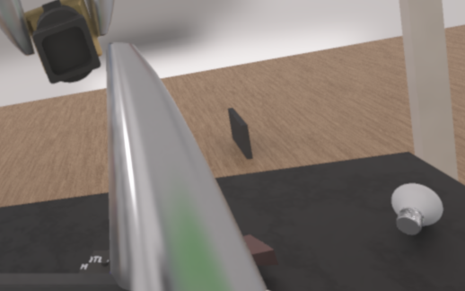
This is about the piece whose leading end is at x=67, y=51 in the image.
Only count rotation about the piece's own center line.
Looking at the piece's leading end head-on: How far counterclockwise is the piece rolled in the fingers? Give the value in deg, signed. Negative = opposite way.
+8
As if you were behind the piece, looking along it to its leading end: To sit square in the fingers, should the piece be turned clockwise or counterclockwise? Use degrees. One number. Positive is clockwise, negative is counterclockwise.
-8
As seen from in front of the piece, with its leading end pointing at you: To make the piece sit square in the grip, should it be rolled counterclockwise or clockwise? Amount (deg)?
8° clockwise
